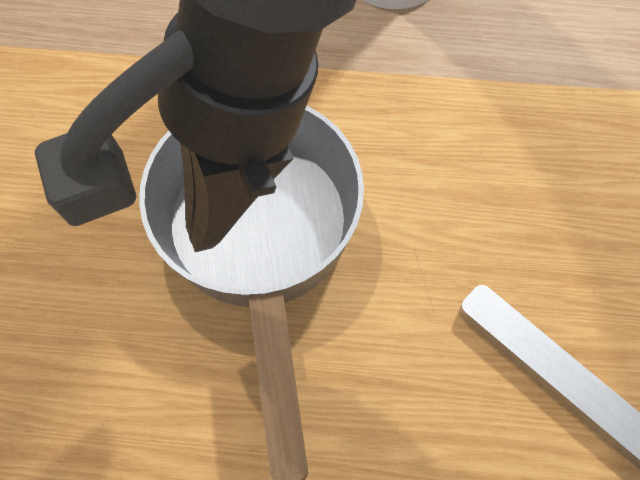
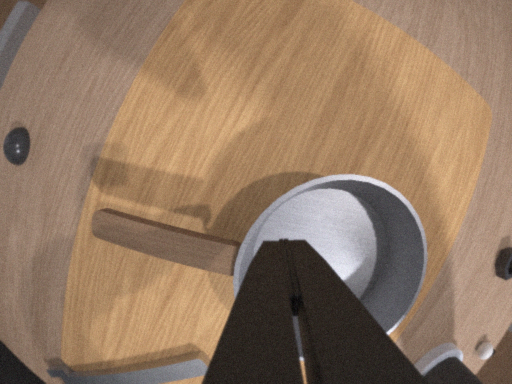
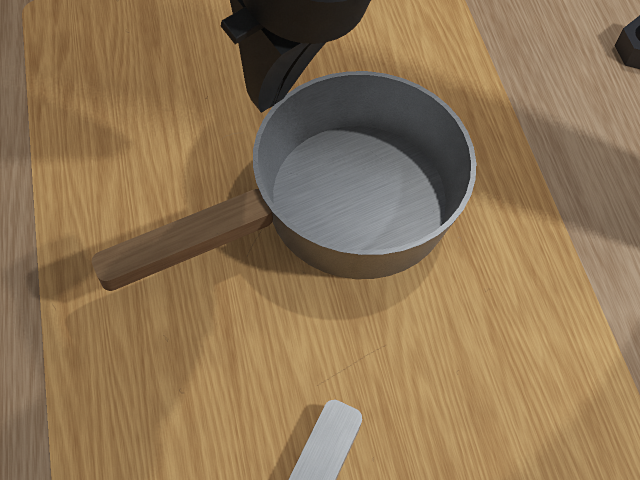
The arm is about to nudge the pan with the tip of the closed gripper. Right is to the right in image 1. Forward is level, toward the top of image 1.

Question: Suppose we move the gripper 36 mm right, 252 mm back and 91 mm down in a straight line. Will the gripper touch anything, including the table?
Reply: No.
